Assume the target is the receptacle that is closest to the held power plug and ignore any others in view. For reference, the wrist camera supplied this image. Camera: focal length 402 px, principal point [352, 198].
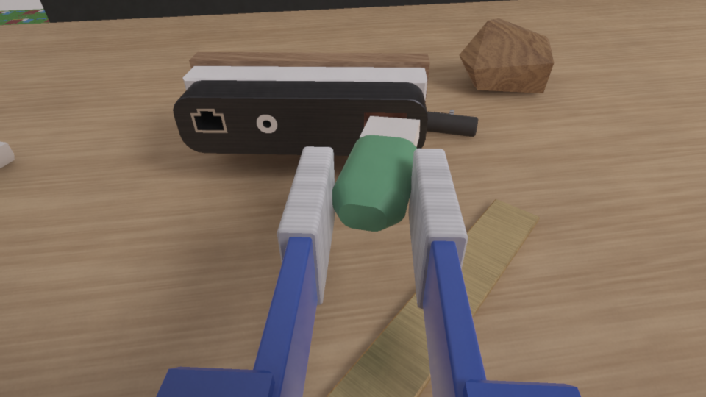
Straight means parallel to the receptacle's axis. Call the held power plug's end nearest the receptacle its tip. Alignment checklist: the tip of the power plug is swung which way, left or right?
right
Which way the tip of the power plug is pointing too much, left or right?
It points too much to the right.
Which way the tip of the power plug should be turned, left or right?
It should be turned to the left.
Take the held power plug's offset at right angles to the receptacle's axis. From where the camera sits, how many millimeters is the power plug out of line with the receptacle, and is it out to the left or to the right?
3.7 mm, to the right
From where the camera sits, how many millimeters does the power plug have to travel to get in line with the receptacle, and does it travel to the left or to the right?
3.7 mm, to the left
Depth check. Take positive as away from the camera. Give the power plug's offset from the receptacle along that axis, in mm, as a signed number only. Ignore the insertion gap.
-13.3
